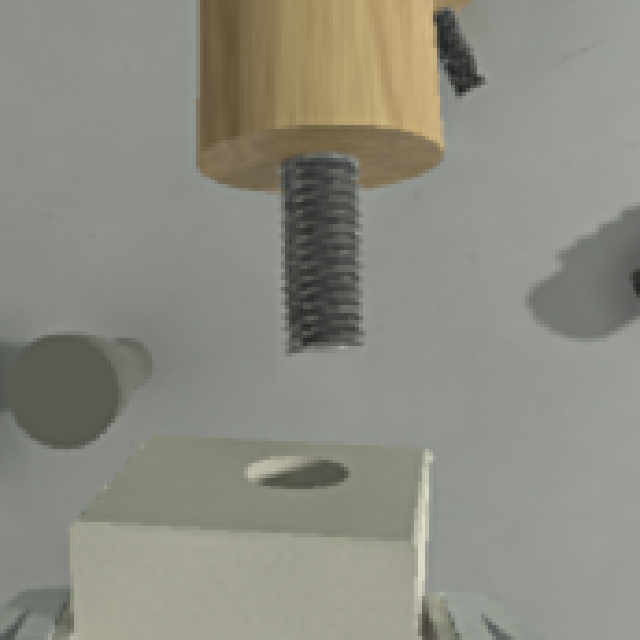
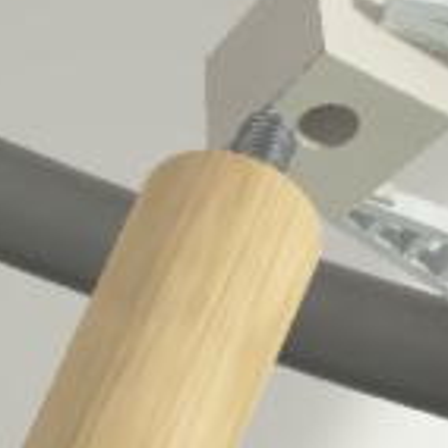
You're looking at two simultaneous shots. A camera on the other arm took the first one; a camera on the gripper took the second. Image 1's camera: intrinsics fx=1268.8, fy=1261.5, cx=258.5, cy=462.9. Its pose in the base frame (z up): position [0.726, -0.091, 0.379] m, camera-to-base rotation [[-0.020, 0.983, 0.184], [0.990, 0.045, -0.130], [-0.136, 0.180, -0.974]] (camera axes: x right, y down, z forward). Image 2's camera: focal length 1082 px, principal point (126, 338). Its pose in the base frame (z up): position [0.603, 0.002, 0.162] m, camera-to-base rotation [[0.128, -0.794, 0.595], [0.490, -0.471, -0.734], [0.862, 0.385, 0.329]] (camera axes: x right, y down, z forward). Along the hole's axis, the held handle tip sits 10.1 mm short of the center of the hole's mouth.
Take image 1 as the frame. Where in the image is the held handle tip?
(324, 355)

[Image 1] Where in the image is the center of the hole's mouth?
(297, 472)

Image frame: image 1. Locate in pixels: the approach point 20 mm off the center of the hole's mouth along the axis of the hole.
(299, 293)

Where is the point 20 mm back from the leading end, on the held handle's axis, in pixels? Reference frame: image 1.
(320, 189)

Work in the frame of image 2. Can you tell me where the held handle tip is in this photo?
(269, 133)

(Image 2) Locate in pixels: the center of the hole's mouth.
(327, 127)

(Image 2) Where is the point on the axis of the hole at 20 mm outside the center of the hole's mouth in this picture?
(337, 212)

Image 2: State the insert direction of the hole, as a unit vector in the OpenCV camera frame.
[0.02, -0.84, 0.55]

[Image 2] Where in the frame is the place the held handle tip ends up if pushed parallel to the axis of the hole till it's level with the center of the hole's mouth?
(266, 91)

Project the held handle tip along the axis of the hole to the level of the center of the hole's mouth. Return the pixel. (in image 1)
(323, 436)

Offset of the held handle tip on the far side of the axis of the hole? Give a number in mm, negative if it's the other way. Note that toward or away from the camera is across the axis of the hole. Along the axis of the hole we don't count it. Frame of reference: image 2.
-10.7

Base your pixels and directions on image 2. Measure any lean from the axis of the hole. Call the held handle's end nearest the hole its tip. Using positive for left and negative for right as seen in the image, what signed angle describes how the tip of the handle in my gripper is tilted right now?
-18°

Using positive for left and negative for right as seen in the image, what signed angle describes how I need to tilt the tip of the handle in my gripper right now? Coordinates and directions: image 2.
18°

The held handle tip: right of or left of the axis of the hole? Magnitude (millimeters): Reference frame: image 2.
9.9 mm left

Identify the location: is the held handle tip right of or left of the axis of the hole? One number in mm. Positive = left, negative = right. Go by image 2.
9.9

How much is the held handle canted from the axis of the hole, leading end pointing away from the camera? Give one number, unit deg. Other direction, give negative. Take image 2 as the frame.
10

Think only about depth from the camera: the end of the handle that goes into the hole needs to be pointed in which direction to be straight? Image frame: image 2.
Toward the camera

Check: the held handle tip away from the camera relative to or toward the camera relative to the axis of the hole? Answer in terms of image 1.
Away

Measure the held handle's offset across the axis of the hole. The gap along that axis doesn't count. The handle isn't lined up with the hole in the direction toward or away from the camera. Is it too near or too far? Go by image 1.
Too far
